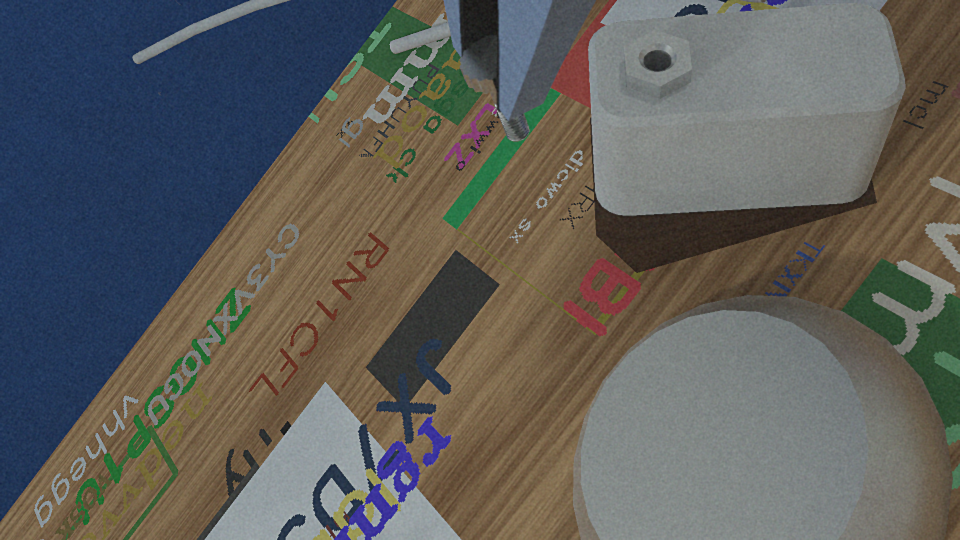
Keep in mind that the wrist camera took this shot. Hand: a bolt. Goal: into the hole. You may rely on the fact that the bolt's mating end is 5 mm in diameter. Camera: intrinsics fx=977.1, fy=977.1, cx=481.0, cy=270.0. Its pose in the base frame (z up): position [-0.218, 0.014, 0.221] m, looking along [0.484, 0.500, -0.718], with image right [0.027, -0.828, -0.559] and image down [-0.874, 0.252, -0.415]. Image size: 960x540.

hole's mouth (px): (657, 57)
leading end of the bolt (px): (518, 132)
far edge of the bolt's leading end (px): (518, 123)
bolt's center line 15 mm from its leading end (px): (499, 82)
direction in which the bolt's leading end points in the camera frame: [0.27, 0.54, 0.80]
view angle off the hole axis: 42°
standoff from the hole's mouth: 10.2 mm
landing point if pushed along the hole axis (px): (522, 162)

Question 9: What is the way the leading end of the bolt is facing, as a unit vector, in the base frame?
[-0.07, 0.31, -0.95]

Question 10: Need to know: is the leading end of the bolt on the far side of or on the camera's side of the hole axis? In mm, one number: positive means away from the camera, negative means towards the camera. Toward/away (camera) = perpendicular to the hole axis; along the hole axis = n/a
-26.5

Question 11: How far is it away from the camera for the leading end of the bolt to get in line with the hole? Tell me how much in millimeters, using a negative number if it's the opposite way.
26.5

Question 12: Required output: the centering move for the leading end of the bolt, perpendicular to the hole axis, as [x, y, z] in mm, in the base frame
[26.8, -26.8, -13.7]

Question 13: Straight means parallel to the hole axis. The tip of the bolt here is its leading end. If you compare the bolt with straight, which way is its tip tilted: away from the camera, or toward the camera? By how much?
Toward the camera, 4 degrees

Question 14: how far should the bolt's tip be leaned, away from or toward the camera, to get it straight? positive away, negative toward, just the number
+4°

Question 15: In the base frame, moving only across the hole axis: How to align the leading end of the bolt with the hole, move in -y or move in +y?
-y
